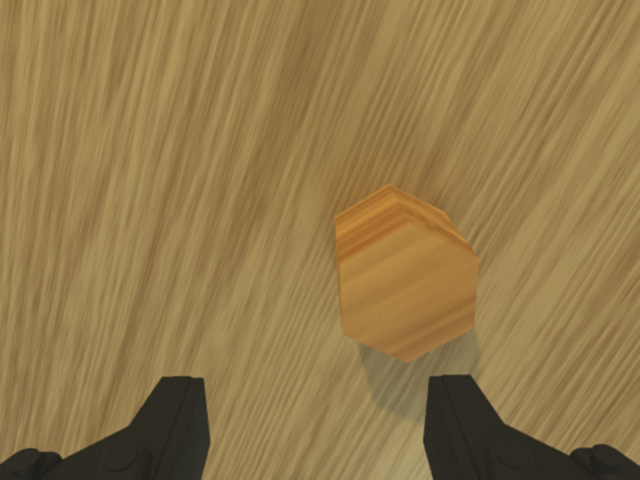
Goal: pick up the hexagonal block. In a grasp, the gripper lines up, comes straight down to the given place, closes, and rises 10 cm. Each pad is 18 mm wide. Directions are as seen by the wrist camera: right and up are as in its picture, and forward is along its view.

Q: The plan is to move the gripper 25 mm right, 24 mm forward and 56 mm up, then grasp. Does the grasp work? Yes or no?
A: No

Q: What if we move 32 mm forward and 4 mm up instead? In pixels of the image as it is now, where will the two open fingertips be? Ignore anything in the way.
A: [234, 357] and [400, 356]

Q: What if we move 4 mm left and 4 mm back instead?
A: [184, 417] and [409, 415]
